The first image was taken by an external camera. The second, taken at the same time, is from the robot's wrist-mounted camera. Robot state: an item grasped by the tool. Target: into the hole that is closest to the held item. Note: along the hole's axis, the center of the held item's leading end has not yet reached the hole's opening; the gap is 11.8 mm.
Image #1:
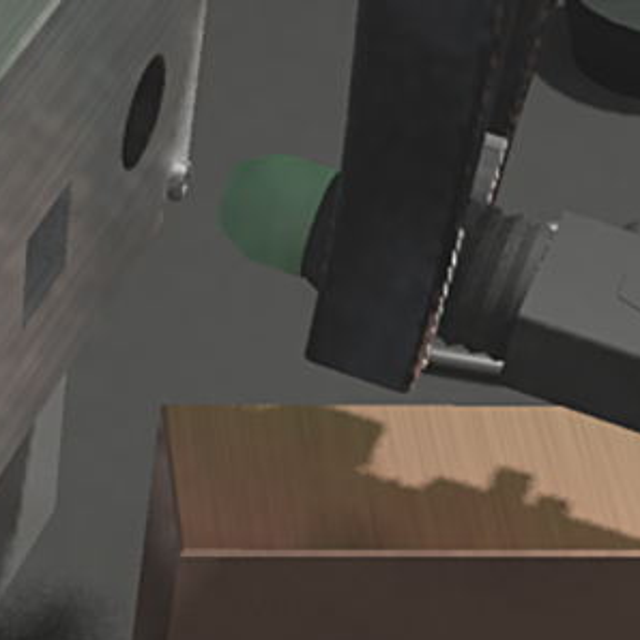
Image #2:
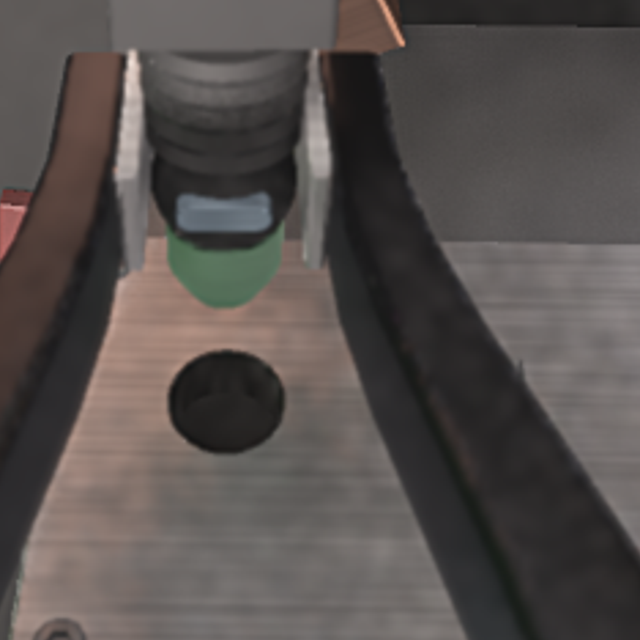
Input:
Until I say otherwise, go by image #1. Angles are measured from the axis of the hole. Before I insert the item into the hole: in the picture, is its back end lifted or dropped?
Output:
Dropped
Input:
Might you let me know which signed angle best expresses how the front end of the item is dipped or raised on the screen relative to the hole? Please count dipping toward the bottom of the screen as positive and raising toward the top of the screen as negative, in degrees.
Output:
-1.9°
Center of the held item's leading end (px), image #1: [229, 194]
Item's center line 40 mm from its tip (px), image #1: [543, 300]
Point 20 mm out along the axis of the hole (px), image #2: [225, 293]
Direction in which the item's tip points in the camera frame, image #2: [-0.01, 0.81, 0.59]
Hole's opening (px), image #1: [144, 112]
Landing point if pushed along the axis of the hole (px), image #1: [139, 167]
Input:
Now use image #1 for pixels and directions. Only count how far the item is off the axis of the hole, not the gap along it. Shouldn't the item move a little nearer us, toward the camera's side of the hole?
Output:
Yes
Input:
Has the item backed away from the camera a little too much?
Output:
Yes
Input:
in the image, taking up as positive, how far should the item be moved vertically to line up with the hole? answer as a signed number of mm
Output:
+6.4 mm
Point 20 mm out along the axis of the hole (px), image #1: [300, 159]
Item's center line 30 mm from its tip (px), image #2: [223, 82]
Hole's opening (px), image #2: [226, 399]
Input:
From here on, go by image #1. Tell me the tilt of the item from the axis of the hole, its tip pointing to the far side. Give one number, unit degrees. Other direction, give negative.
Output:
-1.4
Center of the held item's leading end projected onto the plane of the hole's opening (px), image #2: [225, 341]
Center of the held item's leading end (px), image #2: [224, 280]
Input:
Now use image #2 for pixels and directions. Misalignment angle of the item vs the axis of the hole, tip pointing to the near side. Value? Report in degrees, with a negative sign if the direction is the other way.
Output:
2.4
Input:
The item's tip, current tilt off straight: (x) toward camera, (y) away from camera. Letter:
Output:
x
